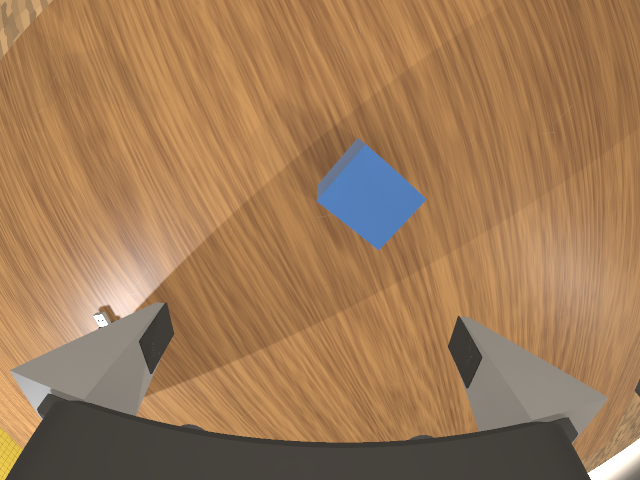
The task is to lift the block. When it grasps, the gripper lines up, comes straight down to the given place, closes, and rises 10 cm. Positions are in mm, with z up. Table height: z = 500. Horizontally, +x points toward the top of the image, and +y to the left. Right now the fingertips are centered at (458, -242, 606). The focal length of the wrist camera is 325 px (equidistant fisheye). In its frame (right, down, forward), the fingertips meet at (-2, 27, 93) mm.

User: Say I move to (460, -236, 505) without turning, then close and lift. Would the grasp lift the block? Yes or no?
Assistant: No

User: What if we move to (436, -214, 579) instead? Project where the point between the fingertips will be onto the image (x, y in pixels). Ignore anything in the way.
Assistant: (244, 330)

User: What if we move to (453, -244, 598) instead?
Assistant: (318, 329)

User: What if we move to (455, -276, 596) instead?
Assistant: (415, 317)

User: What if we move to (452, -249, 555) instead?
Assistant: (331, 268)

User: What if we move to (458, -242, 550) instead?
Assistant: (315, 250)

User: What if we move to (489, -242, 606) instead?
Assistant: (309, 232)

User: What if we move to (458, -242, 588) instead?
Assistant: (313, 297)

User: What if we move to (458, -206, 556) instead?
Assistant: (233, 256)
